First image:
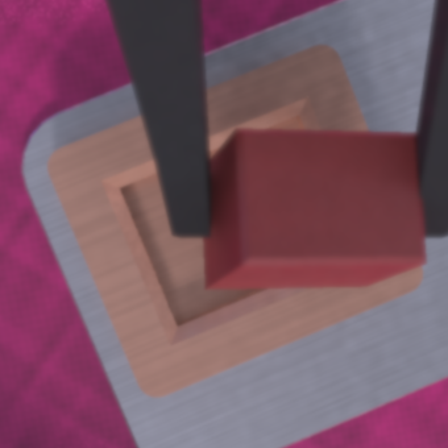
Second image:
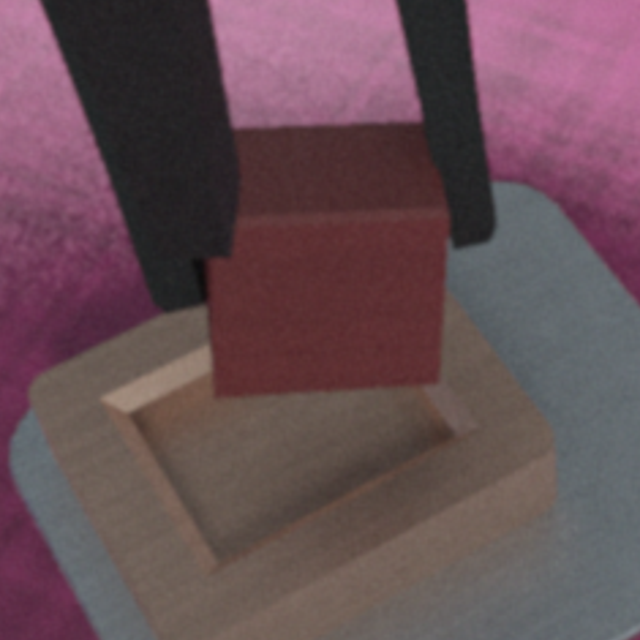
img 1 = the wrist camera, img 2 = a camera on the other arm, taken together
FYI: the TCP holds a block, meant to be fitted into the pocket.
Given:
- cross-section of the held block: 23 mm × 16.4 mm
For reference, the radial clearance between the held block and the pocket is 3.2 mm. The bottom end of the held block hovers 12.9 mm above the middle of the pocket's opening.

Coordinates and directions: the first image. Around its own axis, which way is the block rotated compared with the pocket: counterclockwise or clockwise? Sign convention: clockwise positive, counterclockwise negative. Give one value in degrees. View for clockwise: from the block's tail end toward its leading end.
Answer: 22

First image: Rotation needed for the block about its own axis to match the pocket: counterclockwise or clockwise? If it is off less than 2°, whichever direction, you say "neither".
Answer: Counterclockwise
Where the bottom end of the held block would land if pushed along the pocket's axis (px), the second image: (334, 412)

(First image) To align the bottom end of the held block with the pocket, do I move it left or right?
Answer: Left

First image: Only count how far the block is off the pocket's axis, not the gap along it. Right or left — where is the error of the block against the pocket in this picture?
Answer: Right
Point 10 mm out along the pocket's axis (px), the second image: (275, 362)

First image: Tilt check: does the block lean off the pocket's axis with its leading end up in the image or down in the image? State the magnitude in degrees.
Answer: 13° down

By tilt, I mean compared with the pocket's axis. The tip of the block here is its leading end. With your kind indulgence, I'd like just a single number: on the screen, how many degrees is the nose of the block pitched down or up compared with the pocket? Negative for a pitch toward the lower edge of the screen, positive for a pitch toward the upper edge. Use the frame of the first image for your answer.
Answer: -13°
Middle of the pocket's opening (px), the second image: (288, 414)

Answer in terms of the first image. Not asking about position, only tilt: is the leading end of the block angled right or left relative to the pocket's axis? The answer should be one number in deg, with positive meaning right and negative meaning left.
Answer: -9

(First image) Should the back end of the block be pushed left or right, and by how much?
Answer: Left, 9°

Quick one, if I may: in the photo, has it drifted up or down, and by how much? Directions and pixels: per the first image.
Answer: Down, 0.7 mm

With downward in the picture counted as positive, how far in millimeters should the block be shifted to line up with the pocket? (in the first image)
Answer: -0.7 mm
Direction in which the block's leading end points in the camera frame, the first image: [-0.25, 0.16, 0.95]
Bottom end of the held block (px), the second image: (320, 344)
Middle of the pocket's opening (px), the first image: (239, 221)
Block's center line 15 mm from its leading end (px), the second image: (321, 231)
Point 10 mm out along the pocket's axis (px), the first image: (244, 224)
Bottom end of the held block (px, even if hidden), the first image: (282, 230)
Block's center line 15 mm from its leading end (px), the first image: (314, 209)
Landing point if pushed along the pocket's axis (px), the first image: (272, 226)
